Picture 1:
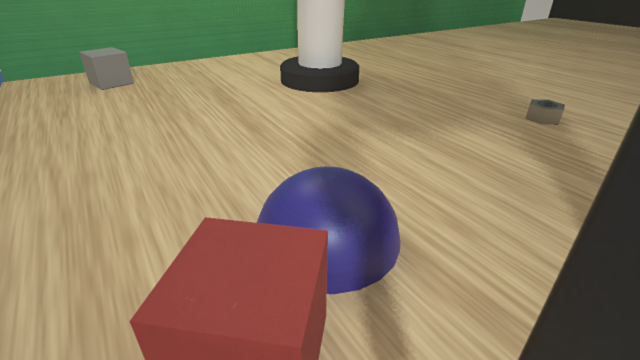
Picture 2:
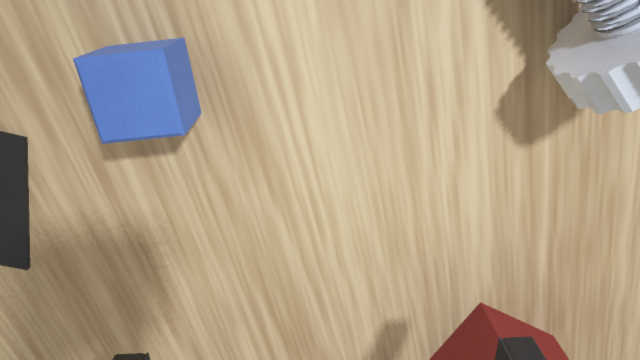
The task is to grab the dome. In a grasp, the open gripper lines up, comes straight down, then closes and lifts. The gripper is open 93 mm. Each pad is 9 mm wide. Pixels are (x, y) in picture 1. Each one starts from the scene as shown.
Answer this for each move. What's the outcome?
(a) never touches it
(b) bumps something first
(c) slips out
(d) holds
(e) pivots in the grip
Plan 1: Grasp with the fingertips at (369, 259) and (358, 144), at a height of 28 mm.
c
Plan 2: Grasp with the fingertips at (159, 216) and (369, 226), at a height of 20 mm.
b
